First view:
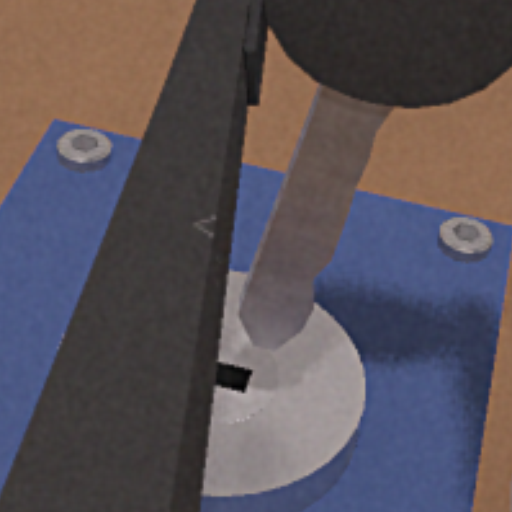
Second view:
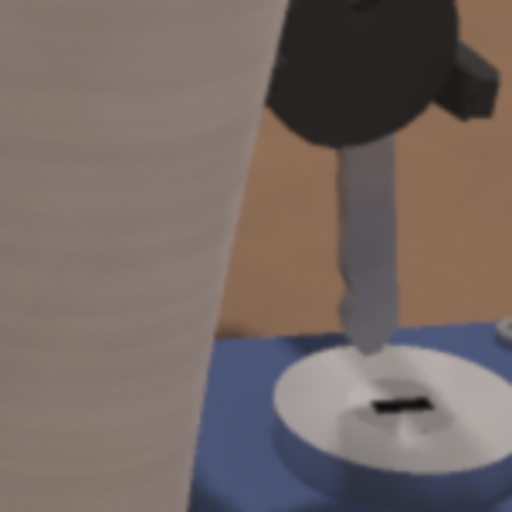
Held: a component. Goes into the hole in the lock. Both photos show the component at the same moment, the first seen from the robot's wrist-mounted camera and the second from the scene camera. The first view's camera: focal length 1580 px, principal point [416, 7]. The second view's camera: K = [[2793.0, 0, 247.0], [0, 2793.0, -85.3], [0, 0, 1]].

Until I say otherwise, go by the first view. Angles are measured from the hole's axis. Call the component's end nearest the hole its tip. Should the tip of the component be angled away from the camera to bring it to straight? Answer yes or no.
yes
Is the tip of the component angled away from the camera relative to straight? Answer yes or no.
no
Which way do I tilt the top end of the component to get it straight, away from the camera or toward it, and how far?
Toward the camera, 4 degrees
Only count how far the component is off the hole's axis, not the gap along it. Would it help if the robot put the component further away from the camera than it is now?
Yes
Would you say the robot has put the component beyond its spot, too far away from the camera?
No
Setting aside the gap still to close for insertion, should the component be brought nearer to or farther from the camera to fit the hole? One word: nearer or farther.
farther
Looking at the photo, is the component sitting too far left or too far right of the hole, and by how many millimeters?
Too far right, 4.3 mm
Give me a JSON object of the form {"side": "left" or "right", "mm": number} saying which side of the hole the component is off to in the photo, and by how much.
{"side": "right", "mm": 4.3}
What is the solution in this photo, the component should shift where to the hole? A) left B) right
A
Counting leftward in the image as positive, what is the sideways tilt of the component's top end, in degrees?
-10°
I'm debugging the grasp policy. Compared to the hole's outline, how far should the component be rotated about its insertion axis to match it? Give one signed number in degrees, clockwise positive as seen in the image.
9°
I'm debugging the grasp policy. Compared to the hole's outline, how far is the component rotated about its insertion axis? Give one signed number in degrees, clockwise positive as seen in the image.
-9°
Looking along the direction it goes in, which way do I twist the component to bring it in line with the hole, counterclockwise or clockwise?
Twist it 9° clockwise.
